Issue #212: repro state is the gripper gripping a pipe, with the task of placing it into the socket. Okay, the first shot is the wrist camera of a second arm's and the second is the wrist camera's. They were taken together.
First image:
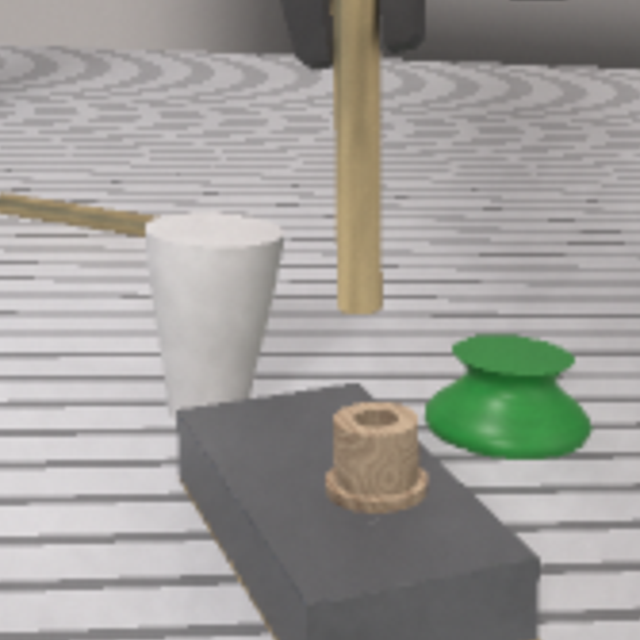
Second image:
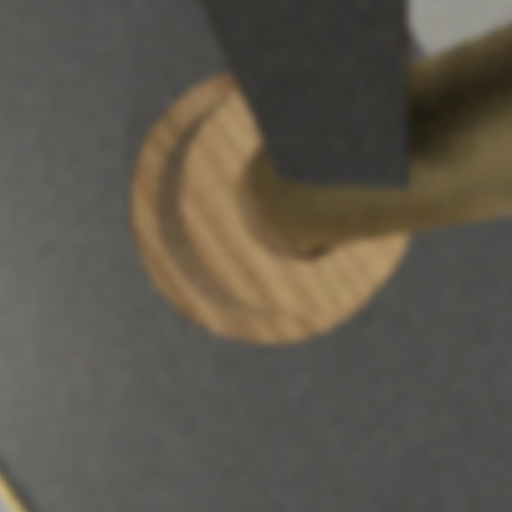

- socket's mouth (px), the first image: (376, 418)
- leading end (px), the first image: (359, 307)
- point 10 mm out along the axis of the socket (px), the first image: (375, 375)
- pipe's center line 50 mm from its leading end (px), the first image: (357, 79)
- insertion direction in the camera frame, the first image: [0.01, 0.97, 0.24]
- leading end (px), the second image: (316, 180)
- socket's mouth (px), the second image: (298, 197)
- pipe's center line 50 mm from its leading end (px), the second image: (478, 131)
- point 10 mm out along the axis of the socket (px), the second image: (322, 190)
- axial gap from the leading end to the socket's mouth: 25.6 mm
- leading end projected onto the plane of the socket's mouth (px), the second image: (257, 197)
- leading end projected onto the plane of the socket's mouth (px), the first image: (361, 417)

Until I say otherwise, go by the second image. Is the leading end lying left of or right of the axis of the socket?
left

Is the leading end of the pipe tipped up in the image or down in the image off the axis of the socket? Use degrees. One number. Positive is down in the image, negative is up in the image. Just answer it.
0

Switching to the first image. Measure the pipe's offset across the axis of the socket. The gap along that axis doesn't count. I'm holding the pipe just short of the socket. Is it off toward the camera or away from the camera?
It's off away from the camera.

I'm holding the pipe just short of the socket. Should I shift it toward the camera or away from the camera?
I should shift it toward the camera.
